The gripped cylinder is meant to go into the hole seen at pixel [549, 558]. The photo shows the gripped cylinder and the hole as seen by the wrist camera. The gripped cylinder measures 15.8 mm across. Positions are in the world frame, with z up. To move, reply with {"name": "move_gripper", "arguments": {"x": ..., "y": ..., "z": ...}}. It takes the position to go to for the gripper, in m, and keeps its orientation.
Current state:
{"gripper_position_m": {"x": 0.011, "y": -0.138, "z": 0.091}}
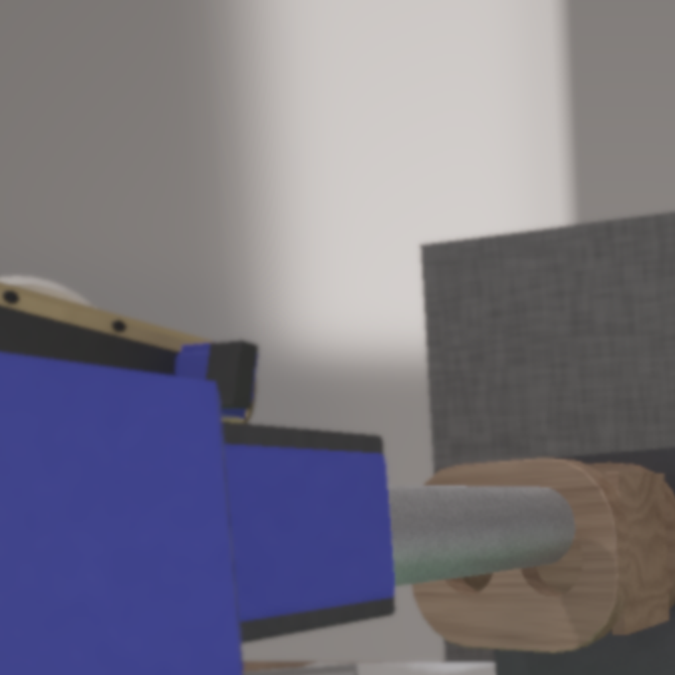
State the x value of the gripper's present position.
0.011
